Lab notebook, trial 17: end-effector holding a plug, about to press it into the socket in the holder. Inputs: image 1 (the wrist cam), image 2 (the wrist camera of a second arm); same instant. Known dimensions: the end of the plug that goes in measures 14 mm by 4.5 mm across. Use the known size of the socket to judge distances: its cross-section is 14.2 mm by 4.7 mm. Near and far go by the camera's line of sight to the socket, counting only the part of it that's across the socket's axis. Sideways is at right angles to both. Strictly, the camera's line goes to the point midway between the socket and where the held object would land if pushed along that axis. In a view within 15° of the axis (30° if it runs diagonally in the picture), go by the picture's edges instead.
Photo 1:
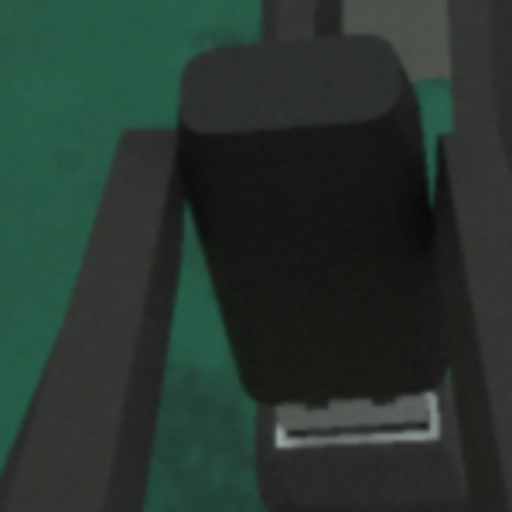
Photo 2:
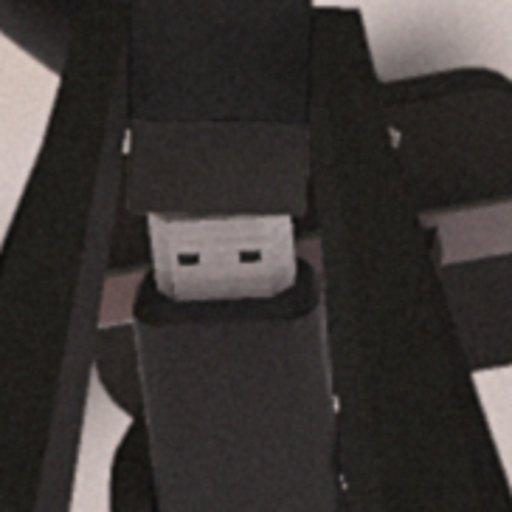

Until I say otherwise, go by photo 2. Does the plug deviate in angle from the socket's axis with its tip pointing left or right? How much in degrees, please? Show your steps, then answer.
Tip at [216, 204]
30 mm back along its center line: [248, 467]
If it were straight, that would be at [210, 469]
The difference has a component of 37.5 px right
At about 9.52 px/mm, that's 37.5 / 9.52 = 3.9 mm
Its rear end leans asin(3.9 / 30) = 7° that way, so its tip points left
So: left, 7°
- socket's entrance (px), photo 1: [357, 411]
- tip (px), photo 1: [354, 404]
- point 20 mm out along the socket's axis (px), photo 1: [303, 295]
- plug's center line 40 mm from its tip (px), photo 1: [300, 140]
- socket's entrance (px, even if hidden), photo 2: [217, 193]
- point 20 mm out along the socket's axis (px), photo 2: [212, 372]
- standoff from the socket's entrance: 1.2 mm
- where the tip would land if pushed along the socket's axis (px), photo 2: [217, 193]
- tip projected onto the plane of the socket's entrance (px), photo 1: [357, 410]
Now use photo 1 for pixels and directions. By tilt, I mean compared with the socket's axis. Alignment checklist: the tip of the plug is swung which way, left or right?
left
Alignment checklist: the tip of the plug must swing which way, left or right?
right
